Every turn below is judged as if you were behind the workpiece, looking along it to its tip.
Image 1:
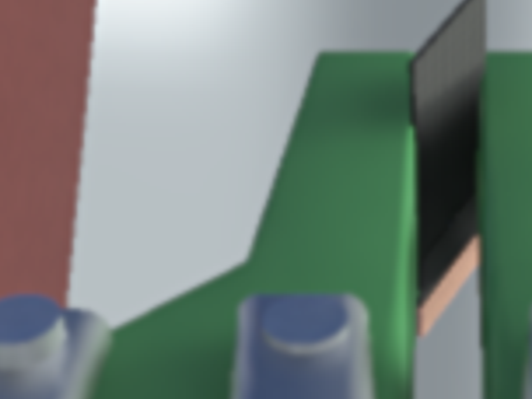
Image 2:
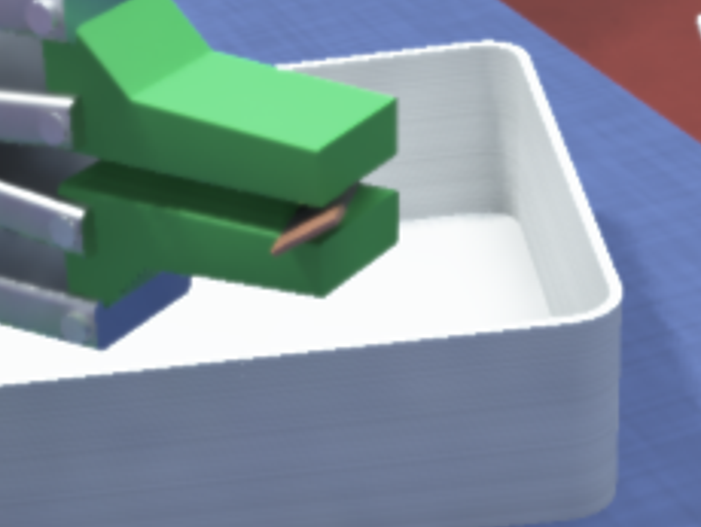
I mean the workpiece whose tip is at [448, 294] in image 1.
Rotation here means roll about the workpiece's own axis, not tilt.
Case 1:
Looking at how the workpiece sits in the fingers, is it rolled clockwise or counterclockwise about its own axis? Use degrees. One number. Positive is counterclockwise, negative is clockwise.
-31
